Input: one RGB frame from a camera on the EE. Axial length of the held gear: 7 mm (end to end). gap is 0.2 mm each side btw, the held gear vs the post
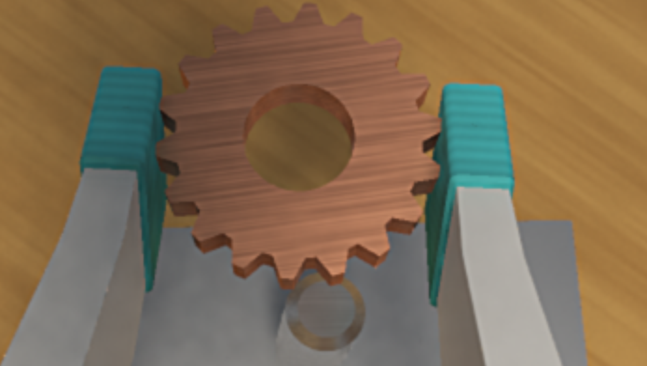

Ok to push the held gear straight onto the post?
No. Swing the held gear's back end 3 deg right and 3 deg up in the image, pivoting on its bottom. Shift the held gear 8.3 mm right and 9.7 mm down in the image. Then slide it straight on.

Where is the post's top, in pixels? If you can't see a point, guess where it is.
(326, 308)

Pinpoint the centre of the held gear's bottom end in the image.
(298, 153)

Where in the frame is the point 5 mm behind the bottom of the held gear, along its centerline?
(298, 142)

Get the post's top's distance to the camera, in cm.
20.8 cm

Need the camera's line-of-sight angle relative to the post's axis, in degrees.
14

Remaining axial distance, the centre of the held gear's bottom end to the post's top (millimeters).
Hard to tell when looking along the axis: about 46 to 68 mm. A side view would settle it.

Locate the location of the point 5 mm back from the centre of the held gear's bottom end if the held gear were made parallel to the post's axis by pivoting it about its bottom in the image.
(301, 140)

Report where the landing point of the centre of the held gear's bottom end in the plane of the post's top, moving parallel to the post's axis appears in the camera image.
(277, 252)

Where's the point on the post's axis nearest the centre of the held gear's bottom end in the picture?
(361, 225)
